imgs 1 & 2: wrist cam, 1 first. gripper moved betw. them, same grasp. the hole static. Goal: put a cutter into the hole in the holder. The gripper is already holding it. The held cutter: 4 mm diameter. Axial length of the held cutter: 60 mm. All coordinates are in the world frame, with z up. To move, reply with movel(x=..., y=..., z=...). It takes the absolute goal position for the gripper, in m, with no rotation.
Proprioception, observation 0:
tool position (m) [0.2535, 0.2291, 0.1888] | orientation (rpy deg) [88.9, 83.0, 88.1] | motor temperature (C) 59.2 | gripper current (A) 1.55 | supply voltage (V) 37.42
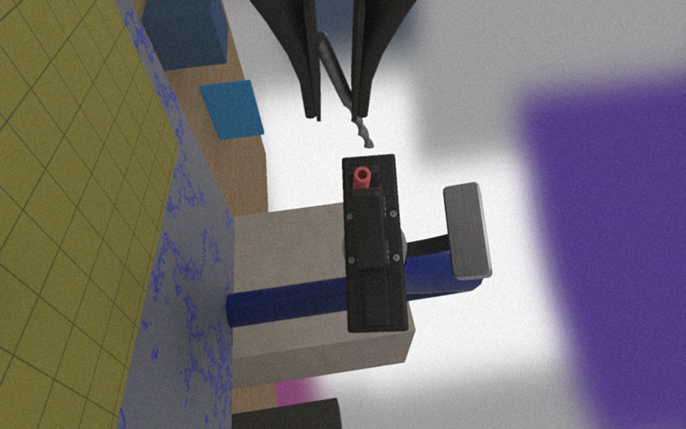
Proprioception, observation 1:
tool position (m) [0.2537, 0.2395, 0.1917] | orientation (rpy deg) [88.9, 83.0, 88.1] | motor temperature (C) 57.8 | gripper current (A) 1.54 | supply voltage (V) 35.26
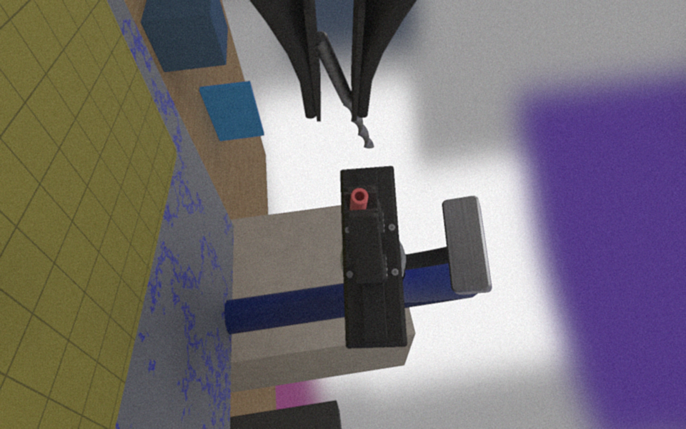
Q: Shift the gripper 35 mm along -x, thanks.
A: movel(x=0.2187, y=0.2395, z=0.1917)
